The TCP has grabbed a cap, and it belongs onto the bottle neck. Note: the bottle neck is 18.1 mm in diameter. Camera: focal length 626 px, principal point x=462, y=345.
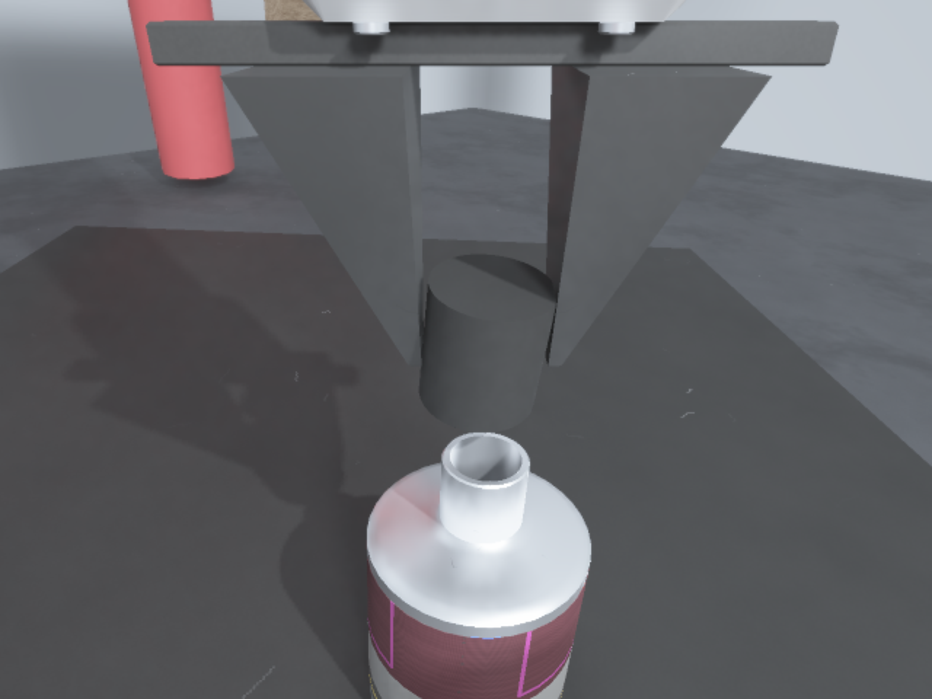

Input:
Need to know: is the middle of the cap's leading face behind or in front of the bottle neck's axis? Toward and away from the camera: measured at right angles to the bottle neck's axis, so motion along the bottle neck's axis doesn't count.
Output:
Behind
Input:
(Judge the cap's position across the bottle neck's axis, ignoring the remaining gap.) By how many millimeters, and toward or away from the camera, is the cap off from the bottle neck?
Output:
4 mm away from the camera.
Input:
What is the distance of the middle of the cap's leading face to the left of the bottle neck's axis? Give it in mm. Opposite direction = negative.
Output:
3
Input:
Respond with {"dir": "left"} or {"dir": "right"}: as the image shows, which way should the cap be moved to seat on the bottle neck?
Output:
{"dir": "right"}
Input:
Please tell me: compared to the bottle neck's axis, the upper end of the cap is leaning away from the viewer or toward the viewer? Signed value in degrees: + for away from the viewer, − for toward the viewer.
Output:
-7
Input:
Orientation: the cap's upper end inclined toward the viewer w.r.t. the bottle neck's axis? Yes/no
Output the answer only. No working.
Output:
Yes
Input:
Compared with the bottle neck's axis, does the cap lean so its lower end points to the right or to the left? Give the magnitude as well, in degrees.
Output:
3 degrees left
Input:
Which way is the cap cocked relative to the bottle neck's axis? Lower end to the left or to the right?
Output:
Left
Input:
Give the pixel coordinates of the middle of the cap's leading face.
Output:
x=476, y=393
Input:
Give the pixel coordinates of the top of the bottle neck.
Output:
x=486, y=457
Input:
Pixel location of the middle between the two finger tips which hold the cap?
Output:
x=484, y=358
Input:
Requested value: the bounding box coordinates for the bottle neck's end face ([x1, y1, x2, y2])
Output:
[442, 431, 530, 486]
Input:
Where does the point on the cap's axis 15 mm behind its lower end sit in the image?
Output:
x=485, y=332
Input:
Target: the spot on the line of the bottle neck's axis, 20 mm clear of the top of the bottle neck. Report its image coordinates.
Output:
x=494, y=373
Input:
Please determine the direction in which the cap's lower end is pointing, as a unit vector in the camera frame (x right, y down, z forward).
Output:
[-0.11, 0.81, 0.58]
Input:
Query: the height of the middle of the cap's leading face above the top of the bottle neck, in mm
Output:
13
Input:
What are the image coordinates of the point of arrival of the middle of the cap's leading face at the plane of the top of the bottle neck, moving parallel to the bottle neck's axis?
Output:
x=472, y=443
